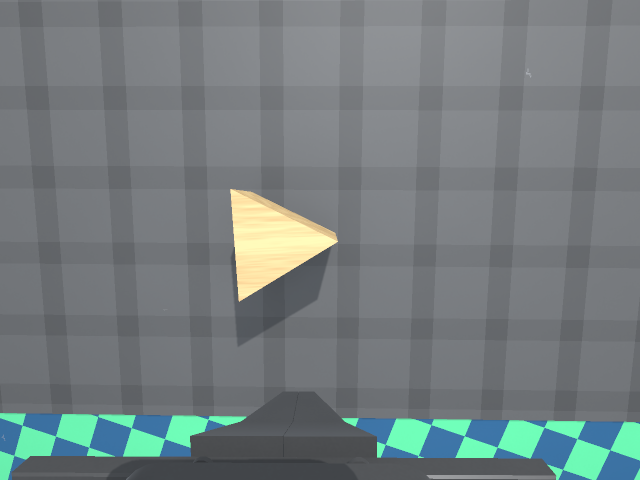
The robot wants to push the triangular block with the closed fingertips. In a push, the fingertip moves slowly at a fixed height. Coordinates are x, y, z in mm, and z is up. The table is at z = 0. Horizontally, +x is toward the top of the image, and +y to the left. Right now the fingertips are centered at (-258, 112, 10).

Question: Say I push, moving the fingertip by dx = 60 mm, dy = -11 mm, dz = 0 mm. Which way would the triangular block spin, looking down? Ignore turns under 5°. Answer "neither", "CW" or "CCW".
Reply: CCW
